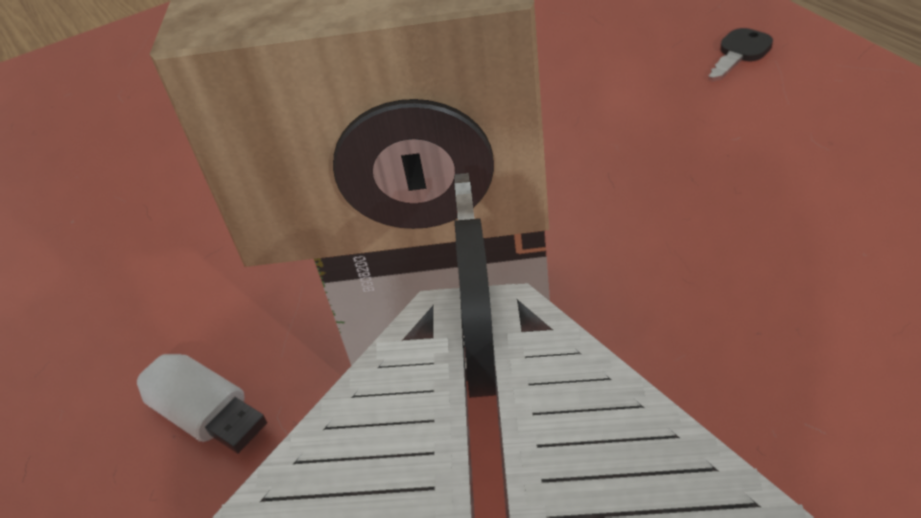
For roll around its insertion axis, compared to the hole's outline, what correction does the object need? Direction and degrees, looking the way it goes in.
Counterclockwise 4°
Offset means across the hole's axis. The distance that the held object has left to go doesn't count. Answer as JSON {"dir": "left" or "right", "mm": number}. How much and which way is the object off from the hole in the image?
{"dir": "right", "mm": 7.0}
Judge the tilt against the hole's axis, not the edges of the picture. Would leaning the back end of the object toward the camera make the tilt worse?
Yes
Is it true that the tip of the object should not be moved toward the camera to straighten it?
No
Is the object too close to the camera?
Yes.
